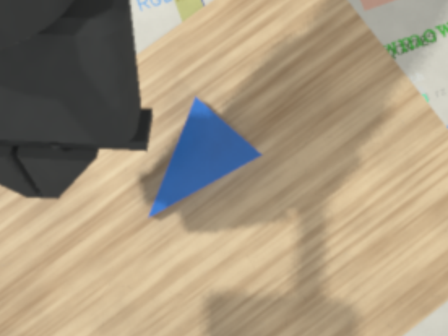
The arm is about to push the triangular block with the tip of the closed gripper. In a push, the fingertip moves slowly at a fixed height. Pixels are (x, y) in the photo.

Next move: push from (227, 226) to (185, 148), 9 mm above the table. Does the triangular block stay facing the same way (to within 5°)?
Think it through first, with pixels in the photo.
In the photo, it goes mostly up.
The center of mass is at (202, 156).
The push's line passes left of the center of mass.
Pushing up, left of the center of mass, turns it clockwise.
Answer: No
